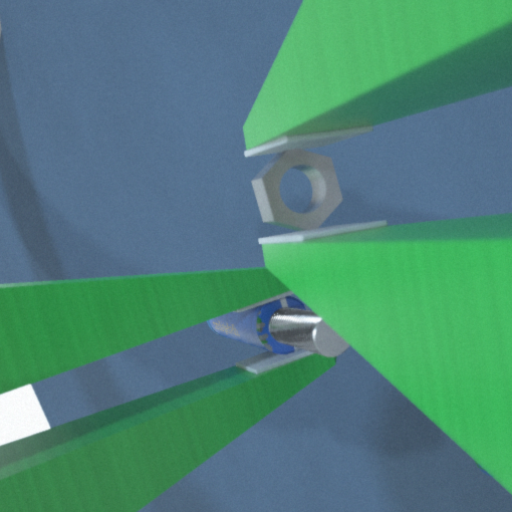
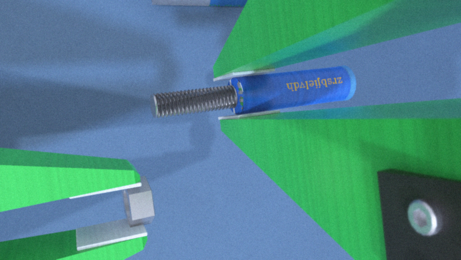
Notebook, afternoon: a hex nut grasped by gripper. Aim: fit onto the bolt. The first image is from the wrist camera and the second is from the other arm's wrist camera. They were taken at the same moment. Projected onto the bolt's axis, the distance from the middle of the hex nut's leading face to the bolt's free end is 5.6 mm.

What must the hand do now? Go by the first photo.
Shift the hex nut 26 mm down in the image and 11 mm farther from the camera. Then push it straight on.
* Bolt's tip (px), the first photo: [333, 336]
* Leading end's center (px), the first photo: [290, 191]
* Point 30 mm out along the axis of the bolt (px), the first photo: [406, 352]
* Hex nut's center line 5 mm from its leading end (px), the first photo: [299, 189]
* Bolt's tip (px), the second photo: [152, 106]
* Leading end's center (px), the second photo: [149, 199]
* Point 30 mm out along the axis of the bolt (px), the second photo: [49, 118]
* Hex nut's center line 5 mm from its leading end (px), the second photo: [132, 202]
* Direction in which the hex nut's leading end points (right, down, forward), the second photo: [0.91, -0.14, 0.40]
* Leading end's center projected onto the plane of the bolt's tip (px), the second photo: [166, 195]
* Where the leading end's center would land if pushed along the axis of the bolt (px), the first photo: [280, 193]
